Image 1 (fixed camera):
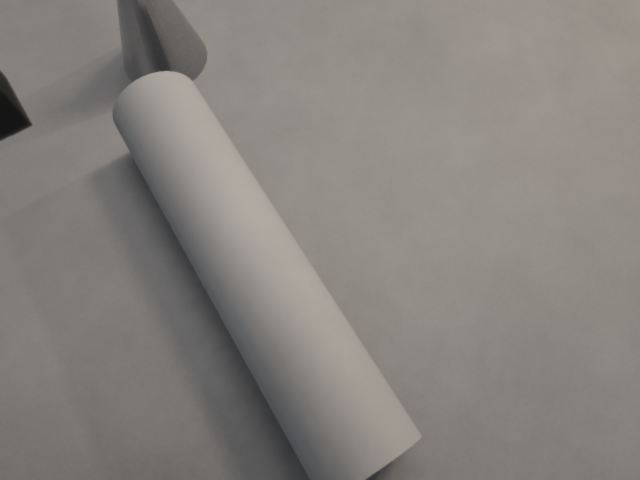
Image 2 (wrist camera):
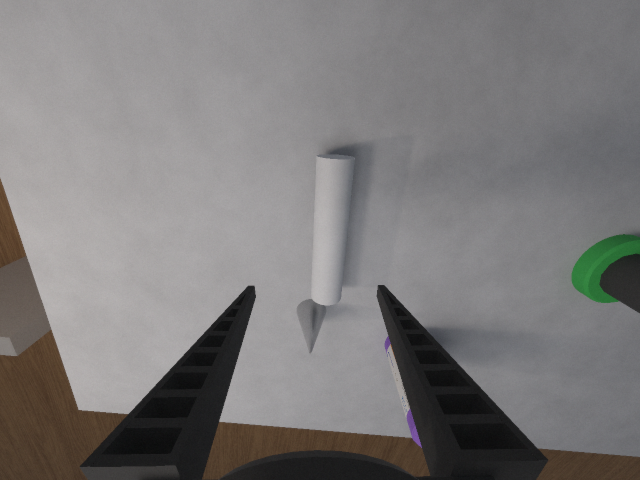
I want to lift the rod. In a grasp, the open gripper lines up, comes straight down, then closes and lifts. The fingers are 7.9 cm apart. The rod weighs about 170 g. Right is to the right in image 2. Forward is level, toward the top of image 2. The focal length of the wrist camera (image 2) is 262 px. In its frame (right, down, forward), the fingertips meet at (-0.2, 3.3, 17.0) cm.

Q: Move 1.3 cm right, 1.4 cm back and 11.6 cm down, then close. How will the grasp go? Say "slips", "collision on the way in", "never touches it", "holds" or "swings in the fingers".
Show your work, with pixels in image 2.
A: Open fingertips: (292, 238) and (365, 238)
Their height above the table: 3.1 cm
Way in: clear.
The fingers overlap it by 0.7 cm from their tips.
They meet a corner or a slope.
That's too steep for friction to hold.
Answer: slips

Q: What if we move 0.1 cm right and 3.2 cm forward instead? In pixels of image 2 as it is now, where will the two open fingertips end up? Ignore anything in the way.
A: (252, 247) and (384, 246)

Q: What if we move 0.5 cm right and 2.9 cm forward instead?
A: (258, 251) and (389, 250)

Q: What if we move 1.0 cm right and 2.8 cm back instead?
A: (273, 324) and (387, 323)

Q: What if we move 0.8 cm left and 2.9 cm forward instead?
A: (237, 252) and (368, 251)
